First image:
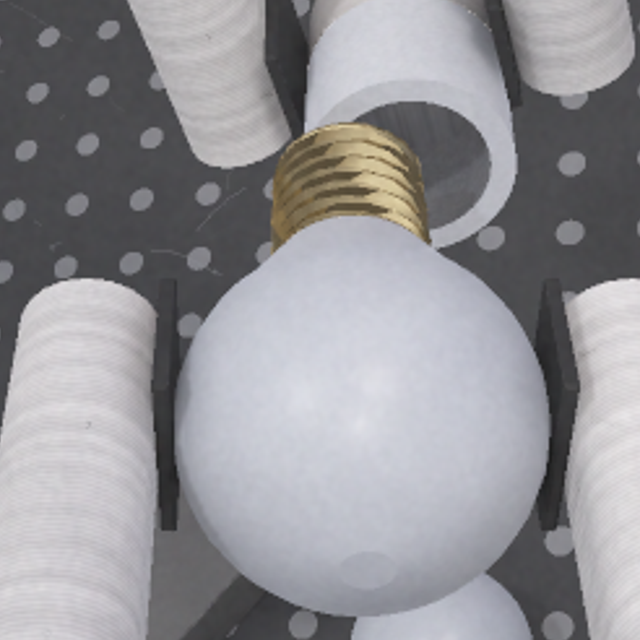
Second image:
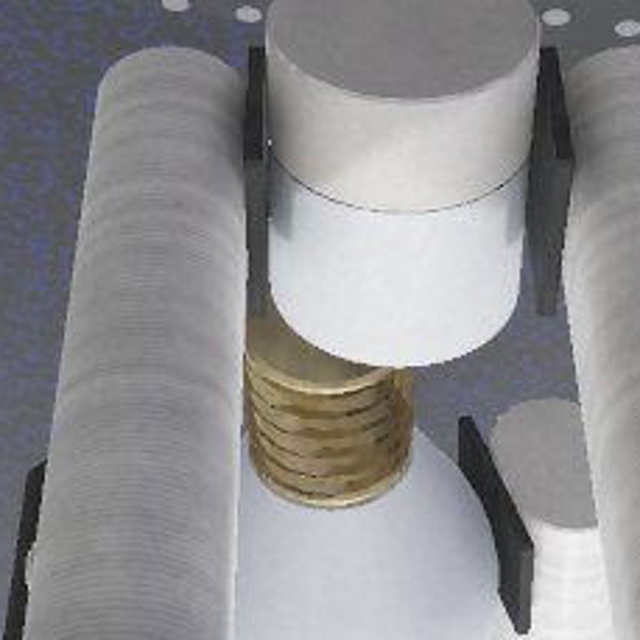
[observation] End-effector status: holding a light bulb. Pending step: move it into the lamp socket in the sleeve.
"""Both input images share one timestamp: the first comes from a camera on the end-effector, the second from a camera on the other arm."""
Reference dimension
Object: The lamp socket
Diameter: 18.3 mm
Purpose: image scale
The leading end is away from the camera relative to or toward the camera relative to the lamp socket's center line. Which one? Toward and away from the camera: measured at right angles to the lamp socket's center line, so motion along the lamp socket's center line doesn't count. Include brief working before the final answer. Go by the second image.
The second image: leading end at (326, 324), lamp socket at (394, 278)
The first image: leading end at (347, 180), lamp socket at (409, 168)
Let g be the gap along the axis, d the offset away from the second image's camera, and s the offset to the right in the second image
s ≈ -6.4 mm
In the second image it looks 4.6 mm out along the axis: 0.74 g - 0.67 d - 0.02 s = 4.6
In the first image it looks 1.0 mm out along the axis: 0.59 g + 0.79 d - 0.19 s = 1.0
Solving: g = 3.5 mm, d = -2.9 mm
Final answer: toward
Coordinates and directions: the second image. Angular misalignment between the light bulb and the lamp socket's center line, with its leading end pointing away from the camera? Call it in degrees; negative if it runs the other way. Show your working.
Leading end at (326, 324)
30 mm back along its center line: (334, 527)
If it were straight, that would be at (325, 532)
The difference has a component of 5.0 px away from the camera
At about 7.48 px/mm, that's 5.0 / 7.48 = 0.7 mm
Its tail end leans asin(0.7 / 30) = 1° that way, so its leading end points toward the camera
Final answer: -1
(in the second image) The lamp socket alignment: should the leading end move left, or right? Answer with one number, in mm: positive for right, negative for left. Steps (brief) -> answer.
Leading end at (326, 324), lamp socket at (394, 278)
Gap along the axis ≈ 3.5 mm
Pushed straight in, it lands at (326, 297)
Its miss has a component of 66.9 px left
Scale that way ≈ 10.45 px/mm
Offset = 66.9 / 10.45 = 6.4 mm
Final answer: 6.4
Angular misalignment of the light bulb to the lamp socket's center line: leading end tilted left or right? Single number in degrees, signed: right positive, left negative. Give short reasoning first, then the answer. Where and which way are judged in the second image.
Leading end at (326, 324)
30 mm back along its center line: (334, 527)
If it were straight, that would be at (325, 532)
The difference has a component of 9.3 px right
At about 9.45 px/mm, that's 9.3 / 9.45 = 1.0 mm
Its tail end leans asin(1.0 / 30) = 2° that way, so its leading end points left
Final answer: -2
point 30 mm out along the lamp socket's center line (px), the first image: (416, 348)
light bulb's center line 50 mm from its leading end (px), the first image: (365, 524)
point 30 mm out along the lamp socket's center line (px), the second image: (386, 490)
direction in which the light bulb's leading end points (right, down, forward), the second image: [-0.03, -0.81, -0.58]
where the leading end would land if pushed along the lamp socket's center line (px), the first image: (347, 162)
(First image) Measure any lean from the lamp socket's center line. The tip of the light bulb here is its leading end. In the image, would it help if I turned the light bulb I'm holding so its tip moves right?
Yes
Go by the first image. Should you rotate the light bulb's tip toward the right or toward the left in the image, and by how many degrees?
Toward the right, 2°
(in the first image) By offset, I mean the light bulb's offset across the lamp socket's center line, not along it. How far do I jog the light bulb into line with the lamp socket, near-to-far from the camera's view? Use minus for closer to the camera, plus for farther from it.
+1.1 mm
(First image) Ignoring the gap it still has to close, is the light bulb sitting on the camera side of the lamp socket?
Yes
